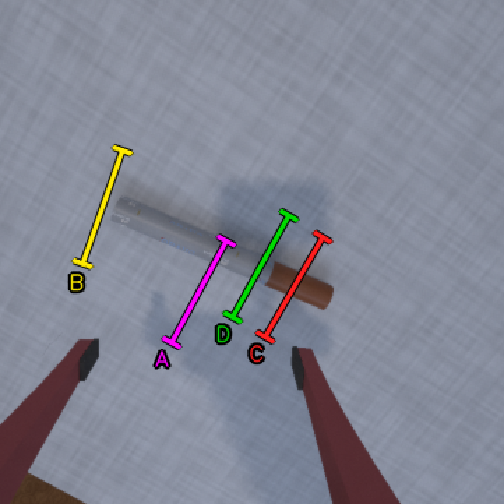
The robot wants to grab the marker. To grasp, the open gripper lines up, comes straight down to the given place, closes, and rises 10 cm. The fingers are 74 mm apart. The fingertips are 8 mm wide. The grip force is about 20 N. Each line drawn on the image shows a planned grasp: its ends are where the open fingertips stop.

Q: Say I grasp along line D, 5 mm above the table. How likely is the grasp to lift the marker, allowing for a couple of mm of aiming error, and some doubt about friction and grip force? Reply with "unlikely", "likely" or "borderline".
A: likely
